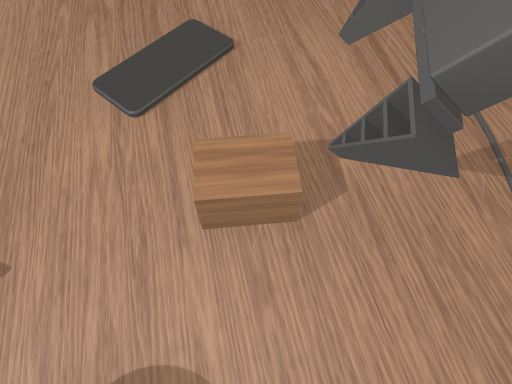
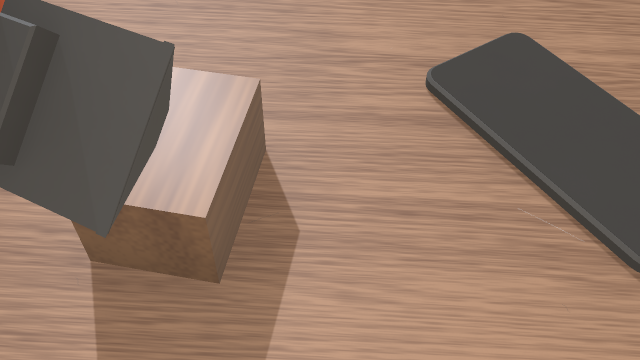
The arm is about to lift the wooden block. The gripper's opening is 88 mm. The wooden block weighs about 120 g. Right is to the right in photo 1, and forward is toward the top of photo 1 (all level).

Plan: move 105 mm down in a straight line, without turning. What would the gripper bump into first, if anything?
Nothing
